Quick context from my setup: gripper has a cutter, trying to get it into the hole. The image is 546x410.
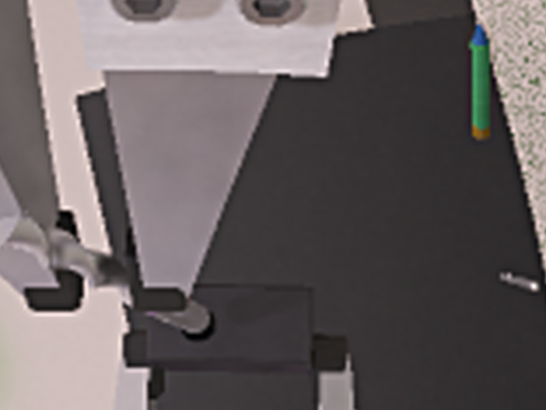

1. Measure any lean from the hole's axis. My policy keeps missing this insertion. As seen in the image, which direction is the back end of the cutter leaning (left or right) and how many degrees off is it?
Left, 10 degrees
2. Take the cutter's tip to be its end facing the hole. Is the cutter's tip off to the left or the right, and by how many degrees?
The right, 10°
